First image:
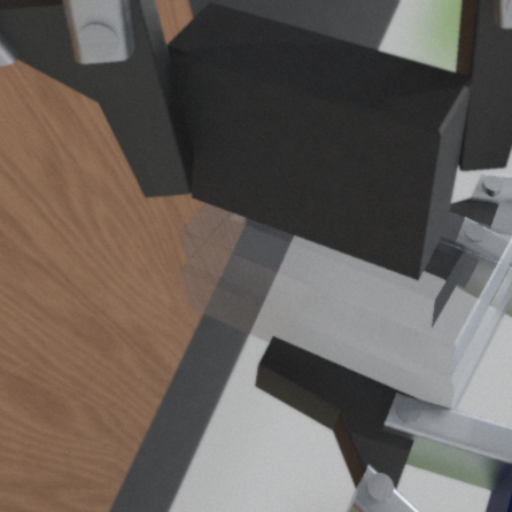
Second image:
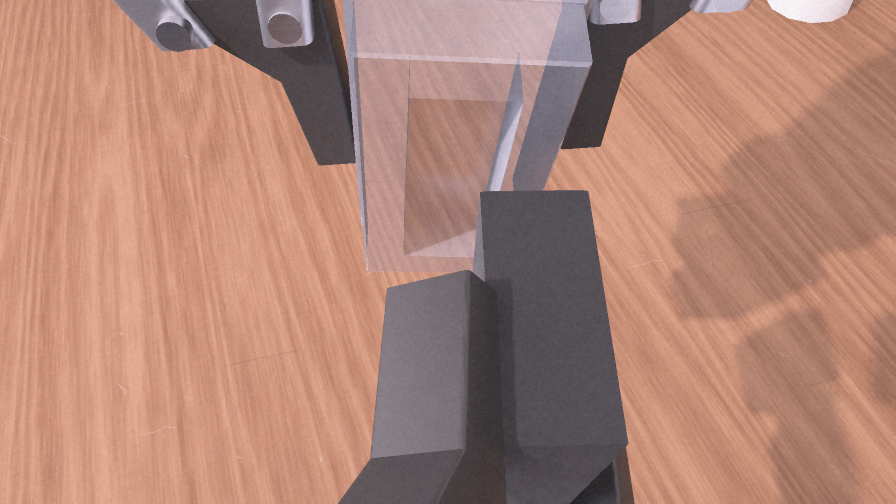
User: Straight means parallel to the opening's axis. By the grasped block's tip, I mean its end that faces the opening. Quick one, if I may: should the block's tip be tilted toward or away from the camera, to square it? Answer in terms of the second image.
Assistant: Toward
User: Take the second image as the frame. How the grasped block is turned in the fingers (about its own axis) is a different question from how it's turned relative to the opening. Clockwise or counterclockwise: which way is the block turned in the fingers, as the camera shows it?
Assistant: clockwise
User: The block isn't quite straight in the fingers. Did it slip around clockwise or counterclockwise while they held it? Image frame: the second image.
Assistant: It slipped around clockwise, 29.0 degrees.
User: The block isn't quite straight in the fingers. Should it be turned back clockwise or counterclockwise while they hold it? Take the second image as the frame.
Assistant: It should be turned back counterclockwise, 29.0 degrees.
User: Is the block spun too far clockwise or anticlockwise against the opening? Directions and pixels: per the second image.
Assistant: anticlockwise
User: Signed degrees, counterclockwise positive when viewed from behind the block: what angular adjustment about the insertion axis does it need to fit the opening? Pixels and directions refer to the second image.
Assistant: -3.6
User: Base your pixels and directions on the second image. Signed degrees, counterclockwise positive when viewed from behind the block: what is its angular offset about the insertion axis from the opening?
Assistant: +3.6
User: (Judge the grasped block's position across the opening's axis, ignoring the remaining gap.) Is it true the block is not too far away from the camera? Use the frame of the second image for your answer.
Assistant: No
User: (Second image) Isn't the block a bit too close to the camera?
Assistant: No
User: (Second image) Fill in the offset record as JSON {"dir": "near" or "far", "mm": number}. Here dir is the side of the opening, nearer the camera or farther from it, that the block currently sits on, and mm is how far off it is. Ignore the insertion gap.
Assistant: {"dir": "far", "mm": 1.5}
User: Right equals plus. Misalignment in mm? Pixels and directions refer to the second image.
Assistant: 8.6 mm
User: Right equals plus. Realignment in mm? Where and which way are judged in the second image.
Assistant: -8.6 mm
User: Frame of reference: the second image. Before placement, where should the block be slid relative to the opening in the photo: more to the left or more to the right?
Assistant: It should be slid more to the left.
